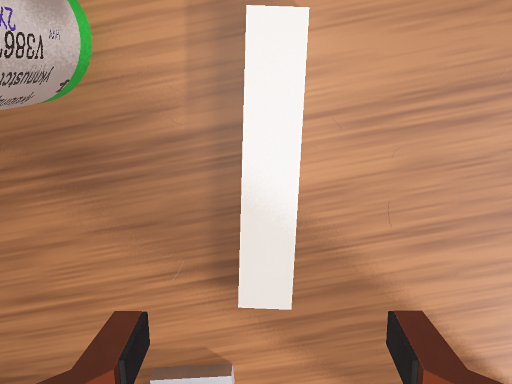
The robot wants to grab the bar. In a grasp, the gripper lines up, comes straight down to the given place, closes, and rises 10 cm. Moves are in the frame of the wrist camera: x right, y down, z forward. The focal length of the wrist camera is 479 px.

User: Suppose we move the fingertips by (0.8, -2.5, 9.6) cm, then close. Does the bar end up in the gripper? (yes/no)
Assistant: yes

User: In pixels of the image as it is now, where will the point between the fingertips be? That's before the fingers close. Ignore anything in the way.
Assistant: (279, 223)

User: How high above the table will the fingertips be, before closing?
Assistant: 0.6 cm

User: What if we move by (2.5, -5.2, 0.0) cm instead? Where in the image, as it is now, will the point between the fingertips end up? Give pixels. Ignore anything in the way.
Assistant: (350, 156)

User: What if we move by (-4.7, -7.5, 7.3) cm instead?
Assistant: (159, 117)

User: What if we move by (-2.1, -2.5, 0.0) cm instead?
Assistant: (197, 245)

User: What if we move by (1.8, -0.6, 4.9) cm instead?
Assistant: (308, 277)
